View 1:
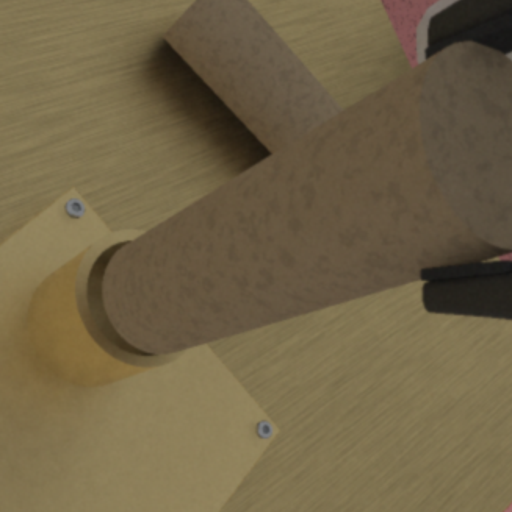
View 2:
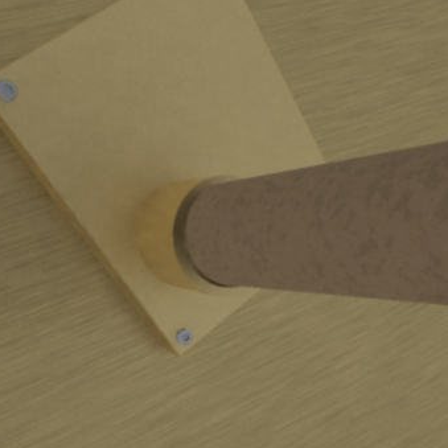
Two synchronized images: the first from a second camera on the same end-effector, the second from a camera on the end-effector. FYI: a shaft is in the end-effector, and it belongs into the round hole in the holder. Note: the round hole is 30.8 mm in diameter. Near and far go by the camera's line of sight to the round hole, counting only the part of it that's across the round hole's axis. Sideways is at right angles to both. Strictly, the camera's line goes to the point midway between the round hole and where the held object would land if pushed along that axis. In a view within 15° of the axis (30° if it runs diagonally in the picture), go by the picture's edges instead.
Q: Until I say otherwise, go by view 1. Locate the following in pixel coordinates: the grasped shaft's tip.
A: (158, 295)
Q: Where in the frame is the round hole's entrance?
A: (142, 297)
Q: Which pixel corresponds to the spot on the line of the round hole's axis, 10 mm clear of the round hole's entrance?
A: (160, 288)
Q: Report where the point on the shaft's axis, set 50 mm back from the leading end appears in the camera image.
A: (270, 245)
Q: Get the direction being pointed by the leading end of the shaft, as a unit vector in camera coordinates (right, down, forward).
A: [-0.54, 0.14, 0.83]
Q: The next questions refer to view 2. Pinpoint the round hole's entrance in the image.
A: (229, 237)
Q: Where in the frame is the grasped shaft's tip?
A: (232, 234)
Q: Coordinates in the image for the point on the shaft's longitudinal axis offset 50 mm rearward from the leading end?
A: (332, 230)
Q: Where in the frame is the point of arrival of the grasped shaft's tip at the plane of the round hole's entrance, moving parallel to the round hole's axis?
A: (225, 234)
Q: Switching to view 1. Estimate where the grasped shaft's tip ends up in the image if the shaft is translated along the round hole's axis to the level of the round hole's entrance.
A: (148, 300)
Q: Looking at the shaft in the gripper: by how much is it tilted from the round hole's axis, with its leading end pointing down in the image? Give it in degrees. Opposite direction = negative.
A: -1
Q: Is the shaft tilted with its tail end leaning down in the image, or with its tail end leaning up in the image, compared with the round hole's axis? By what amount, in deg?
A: Down, 1°
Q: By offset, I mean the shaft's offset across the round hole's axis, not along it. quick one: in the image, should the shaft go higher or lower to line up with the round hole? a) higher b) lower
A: a
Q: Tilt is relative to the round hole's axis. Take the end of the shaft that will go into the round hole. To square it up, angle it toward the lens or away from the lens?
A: Toward the lens
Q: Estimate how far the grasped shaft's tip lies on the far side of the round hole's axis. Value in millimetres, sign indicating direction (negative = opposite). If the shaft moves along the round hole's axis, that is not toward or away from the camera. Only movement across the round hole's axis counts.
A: 1.2
